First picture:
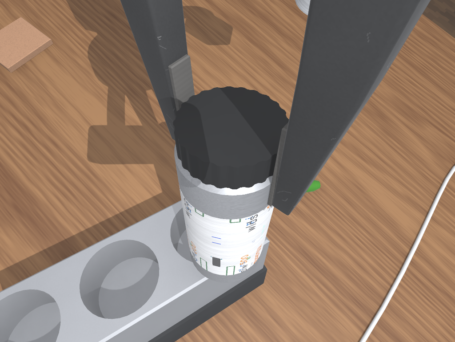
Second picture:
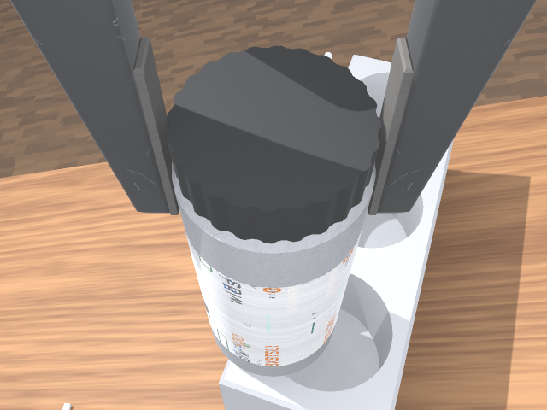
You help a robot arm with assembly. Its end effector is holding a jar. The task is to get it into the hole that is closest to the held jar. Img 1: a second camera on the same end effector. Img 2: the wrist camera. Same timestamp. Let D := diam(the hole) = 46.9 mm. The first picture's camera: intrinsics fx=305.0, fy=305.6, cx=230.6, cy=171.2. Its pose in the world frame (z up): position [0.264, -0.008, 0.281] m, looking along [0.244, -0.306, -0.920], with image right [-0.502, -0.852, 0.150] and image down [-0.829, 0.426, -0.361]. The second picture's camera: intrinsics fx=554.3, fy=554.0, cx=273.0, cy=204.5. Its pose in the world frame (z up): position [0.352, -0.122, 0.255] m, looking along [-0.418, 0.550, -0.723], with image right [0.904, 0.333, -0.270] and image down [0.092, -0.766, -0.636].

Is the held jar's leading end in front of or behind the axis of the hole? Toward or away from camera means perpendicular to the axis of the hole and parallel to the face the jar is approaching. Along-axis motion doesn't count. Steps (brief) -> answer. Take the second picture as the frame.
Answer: The second picture: leading end at (272, 315), hole at (326, 325)
The first picture: leading end at (225, 248), hole at (205, 228)
Let g be the gap along the axis, d the offset away from the second picture's camera, and s the offset to the right in the second picture
s ≈ -19.4 mm
In the second picture it looks -0.6 mm out along the axis: 0.41 g + 0.91 d + 0.11 s = -0.6
In the first picture it looks -13.9 mm out along the axis: 0.43 g - 0.5 d + 0.75 s = -13.9
Solving: g = 2.3 mm, d = 0.7 mm
So: behind

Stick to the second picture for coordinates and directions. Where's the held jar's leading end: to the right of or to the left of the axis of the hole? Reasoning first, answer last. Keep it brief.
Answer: Leading end at (272, 315), hole at (326, 325)
Gap along the axis ≈ 2.3 mm
Pushed straight in, it lands at (272, 318)
Its miss has a component of 54.3 px to the left
Scale that way ≈ 2.79 px/mm
Offset = 54.3 / 2.79 = 19.5 mm
So: left

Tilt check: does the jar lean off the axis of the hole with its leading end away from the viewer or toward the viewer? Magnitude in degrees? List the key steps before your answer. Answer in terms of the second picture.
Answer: If it were straight, the jar would be seen about 24° from end-on
It's seen about 21° from end-on
Its back end leans 24 - 21 = 3° toward the viewer, so its leading end points away from the viewer
So: 3 degrees away
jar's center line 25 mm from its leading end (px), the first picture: (226, 229)
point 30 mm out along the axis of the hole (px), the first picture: (202, 206)
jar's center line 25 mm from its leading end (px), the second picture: (272, 287)
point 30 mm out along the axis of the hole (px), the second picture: (334, 286)
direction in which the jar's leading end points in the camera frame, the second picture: [0.00, 0.53, 0.85]
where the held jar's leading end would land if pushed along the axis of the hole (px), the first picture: (225, 249)

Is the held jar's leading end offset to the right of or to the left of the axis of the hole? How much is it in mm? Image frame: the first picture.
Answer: 11.3 mm right
